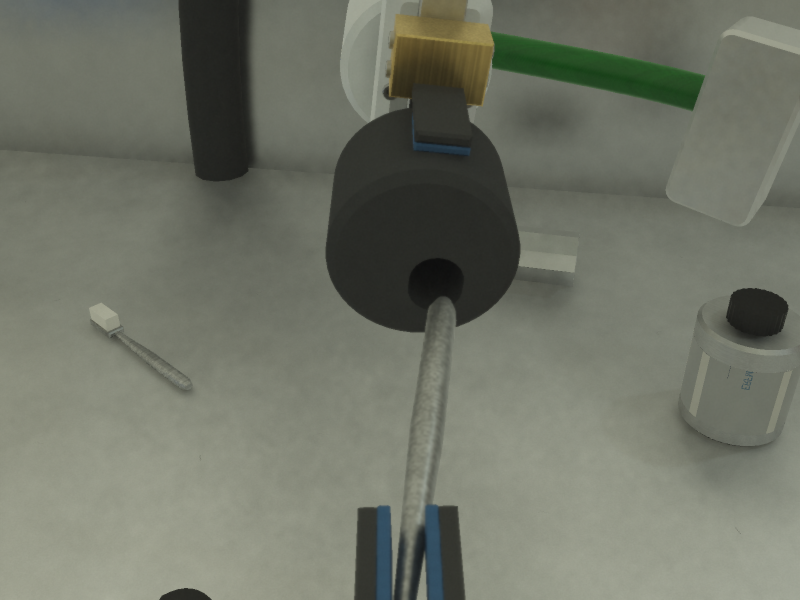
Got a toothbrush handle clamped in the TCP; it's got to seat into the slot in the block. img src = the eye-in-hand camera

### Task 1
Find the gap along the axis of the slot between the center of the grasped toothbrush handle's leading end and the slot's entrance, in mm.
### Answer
19.2
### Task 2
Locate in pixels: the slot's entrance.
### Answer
[435, 284]
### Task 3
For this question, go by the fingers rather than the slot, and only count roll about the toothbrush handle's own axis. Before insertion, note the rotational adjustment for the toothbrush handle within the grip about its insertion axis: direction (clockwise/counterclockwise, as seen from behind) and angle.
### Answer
Clockwise, 5°
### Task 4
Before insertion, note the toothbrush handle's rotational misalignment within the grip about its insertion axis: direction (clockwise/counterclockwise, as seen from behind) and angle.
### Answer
Counterclockwise, 5°
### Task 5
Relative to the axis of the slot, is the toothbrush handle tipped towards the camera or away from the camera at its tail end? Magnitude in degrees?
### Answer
1° towards
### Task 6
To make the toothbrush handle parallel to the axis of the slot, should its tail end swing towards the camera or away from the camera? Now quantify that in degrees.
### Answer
1° away
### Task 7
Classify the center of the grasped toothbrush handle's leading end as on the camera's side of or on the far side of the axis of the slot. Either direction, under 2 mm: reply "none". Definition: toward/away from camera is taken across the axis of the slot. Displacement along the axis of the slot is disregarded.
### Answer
camera's side
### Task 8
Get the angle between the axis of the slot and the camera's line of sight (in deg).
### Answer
35
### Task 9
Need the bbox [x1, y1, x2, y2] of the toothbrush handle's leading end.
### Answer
[435, 296, 451, 314]
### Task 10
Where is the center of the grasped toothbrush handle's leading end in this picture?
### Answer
[443, 305]
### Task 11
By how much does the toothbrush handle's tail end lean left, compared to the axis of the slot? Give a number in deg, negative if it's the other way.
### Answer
7
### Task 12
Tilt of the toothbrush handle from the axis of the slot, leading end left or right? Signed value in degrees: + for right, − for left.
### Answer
7
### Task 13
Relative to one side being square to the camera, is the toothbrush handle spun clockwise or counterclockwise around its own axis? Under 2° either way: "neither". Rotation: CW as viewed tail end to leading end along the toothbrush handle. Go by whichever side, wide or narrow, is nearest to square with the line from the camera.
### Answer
counterclockwise
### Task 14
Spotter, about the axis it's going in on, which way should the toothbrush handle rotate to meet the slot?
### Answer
Clockwise
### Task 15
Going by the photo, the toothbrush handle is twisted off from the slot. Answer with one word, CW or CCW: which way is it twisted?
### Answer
CCW
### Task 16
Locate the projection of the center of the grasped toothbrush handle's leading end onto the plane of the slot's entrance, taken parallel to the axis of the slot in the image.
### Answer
[439, 258]
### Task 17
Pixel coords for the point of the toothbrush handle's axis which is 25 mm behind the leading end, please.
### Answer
[433, 379]
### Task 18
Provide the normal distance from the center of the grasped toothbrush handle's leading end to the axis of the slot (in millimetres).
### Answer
7.9
